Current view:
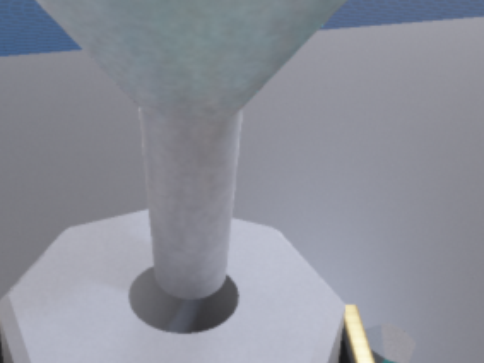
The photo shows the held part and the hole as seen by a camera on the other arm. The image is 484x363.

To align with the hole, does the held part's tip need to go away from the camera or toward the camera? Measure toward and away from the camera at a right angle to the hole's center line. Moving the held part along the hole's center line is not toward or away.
toward
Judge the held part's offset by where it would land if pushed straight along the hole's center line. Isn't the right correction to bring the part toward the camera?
Yes
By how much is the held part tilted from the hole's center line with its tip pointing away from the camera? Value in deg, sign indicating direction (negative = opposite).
9.5
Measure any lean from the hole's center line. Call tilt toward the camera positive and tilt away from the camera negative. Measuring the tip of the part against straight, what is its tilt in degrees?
-9.5°
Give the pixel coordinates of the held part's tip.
[190, 270]
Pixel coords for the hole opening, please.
[183, 294]
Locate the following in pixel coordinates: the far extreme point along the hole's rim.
[184, 260]
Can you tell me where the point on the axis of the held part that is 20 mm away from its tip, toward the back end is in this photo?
[190, 169]
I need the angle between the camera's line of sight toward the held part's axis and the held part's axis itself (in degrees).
42.3
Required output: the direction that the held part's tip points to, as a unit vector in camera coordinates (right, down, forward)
[0.01, 0.83, 0.56]
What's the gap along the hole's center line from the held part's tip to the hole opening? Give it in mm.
3 mm
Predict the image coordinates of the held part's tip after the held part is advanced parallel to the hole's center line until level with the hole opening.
[190, 286]
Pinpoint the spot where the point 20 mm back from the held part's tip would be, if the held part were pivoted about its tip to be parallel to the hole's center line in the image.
[191, 155]
